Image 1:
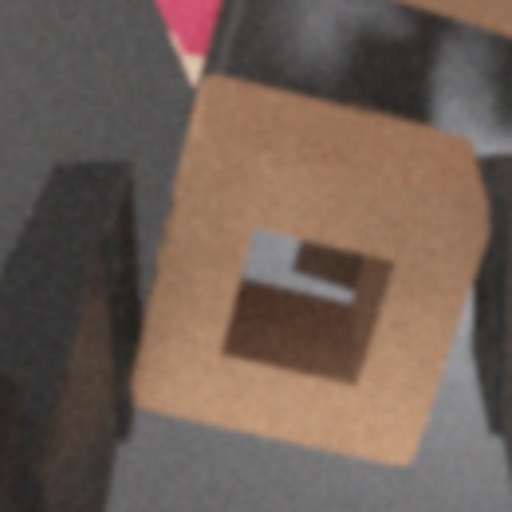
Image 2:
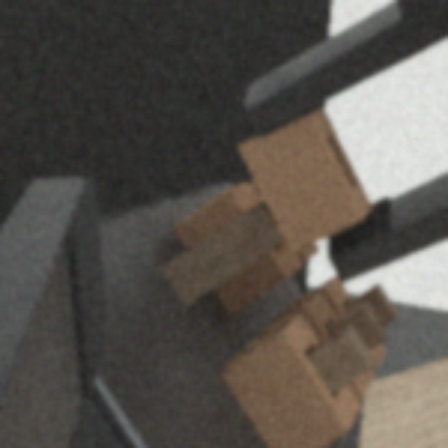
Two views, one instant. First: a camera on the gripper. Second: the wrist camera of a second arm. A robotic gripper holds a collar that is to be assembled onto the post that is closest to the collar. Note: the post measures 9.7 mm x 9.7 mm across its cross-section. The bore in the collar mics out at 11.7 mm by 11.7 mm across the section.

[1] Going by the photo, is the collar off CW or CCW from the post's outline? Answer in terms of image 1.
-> It's off 2.0° CCW.

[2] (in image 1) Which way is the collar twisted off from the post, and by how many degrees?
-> Counterclockwise, 2.0°

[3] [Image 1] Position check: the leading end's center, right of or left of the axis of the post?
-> Left

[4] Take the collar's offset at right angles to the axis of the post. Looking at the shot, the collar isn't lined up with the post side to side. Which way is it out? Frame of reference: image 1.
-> Left

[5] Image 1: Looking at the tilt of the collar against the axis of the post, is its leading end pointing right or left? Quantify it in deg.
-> Left, 7.2°

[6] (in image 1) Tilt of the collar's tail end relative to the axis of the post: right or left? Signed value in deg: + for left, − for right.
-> -7.2

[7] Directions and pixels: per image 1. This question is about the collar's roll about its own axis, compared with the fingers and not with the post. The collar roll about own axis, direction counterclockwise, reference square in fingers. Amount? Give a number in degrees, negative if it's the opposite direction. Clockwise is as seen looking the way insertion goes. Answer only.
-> -15.8

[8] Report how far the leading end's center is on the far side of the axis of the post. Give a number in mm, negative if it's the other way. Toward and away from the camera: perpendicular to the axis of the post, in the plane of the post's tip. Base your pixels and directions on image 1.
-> -0.6

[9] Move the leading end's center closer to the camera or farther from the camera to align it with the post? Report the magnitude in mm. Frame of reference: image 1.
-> Farther, 0.6 mm
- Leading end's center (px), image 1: (305, 231)
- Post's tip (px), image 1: (356, 241)
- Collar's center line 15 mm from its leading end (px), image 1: (306, 303)
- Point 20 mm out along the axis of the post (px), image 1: (336, 329)
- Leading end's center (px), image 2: (274, 194)
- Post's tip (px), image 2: (276, 219)
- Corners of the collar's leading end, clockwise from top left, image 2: (236, 146), (258, 138), (308, 237), (291, 254)
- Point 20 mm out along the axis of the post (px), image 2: (354, 167)
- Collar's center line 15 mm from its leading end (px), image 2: (336, 163)
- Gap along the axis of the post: 2.4 mm
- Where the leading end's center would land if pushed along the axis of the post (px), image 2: (264, 200)
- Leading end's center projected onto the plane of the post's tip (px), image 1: (308, 221)

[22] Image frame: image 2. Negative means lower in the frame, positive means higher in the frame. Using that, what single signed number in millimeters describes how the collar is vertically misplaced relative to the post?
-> +4.7 mm

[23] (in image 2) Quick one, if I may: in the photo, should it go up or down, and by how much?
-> Down, 4.7 mm

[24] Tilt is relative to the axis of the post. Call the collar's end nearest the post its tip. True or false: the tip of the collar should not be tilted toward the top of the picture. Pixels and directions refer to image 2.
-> True

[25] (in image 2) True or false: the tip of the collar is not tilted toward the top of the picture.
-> False
